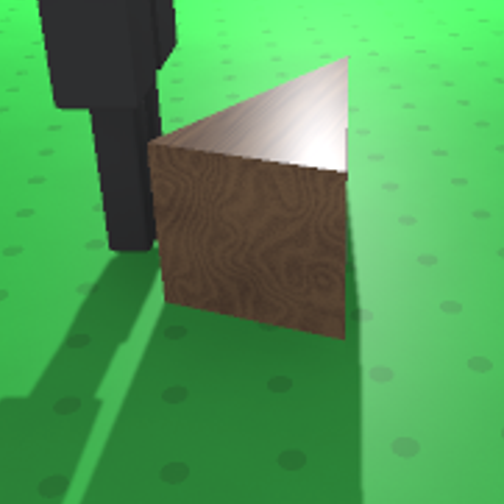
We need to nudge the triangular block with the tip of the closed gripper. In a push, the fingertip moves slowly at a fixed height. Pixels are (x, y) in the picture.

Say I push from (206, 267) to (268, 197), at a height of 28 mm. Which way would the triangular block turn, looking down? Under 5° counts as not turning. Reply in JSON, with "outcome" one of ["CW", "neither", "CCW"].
{"outcome": "neither"}
